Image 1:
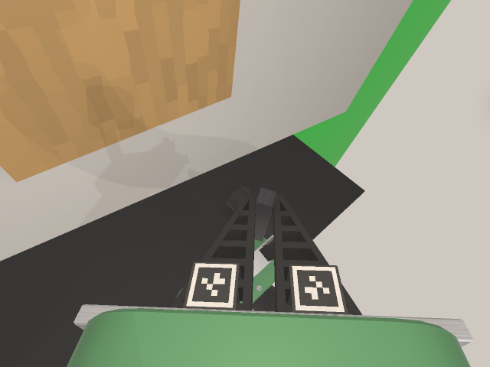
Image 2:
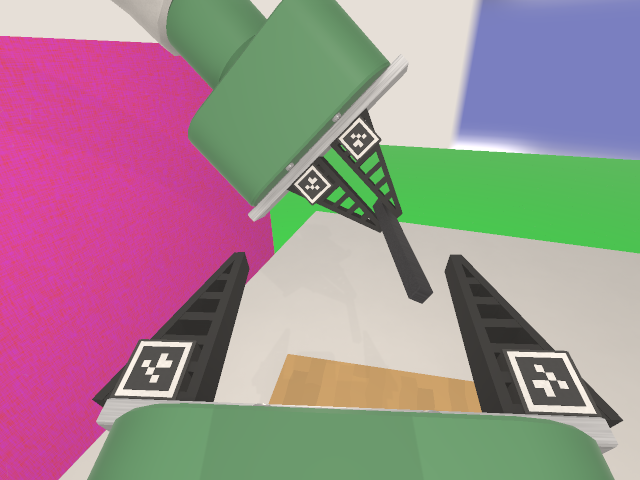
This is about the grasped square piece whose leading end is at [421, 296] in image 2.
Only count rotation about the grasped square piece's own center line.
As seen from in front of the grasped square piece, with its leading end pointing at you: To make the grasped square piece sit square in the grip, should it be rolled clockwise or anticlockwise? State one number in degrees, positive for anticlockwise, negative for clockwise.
-16
